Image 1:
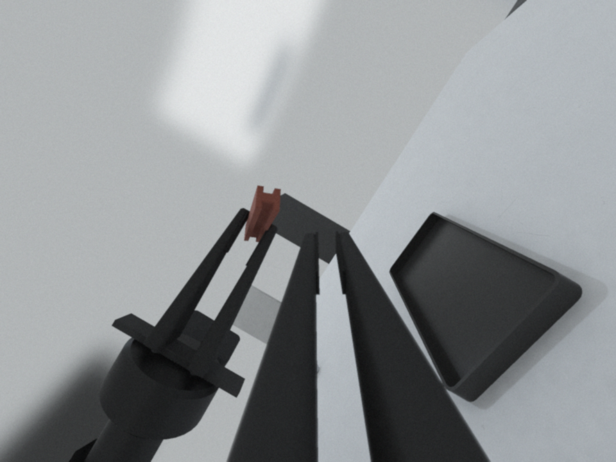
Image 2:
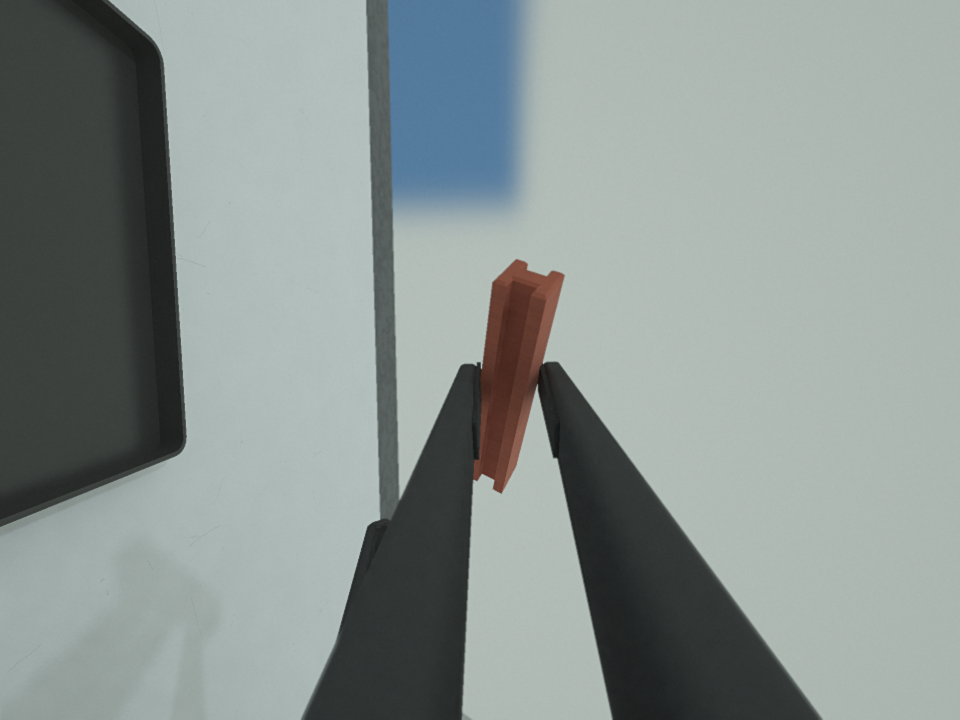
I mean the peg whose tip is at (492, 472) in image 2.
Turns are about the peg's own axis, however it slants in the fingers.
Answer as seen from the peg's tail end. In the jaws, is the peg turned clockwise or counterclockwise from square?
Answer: clockwise
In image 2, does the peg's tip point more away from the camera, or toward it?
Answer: away
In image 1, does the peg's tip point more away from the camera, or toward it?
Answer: toward
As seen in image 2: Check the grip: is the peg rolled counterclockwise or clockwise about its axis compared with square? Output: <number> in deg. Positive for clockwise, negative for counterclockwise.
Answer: 26.5
